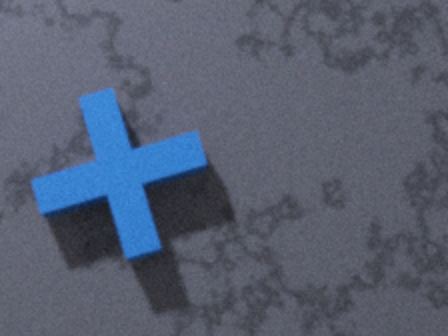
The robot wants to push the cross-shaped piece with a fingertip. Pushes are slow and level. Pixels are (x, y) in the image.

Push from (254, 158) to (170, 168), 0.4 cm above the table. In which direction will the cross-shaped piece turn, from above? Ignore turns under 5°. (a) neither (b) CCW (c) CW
a
